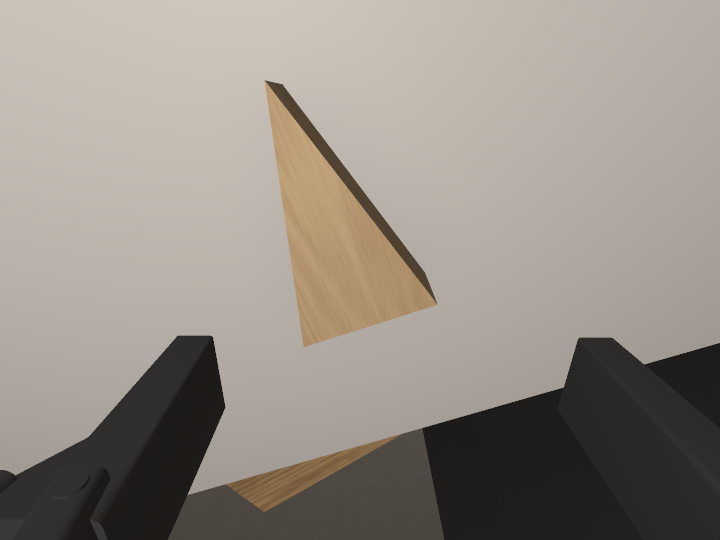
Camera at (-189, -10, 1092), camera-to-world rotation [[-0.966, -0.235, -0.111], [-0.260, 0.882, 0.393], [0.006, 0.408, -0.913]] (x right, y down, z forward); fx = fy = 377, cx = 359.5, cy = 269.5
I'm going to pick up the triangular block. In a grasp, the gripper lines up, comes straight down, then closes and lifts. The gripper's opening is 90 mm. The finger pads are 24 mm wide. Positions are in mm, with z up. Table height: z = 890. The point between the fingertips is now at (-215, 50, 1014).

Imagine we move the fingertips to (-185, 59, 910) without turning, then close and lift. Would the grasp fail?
Yes.

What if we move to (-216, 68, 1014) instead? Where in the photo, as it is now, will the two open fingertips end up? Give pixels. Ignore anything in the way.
(214, 425) and (537, 426)

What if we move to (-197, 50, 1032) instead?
(105, 413) and (534, 414)

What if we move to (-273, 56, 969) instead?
(405, 340) and (634, 342)

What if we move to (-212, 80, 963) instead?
(243, 348) and (462, 349)
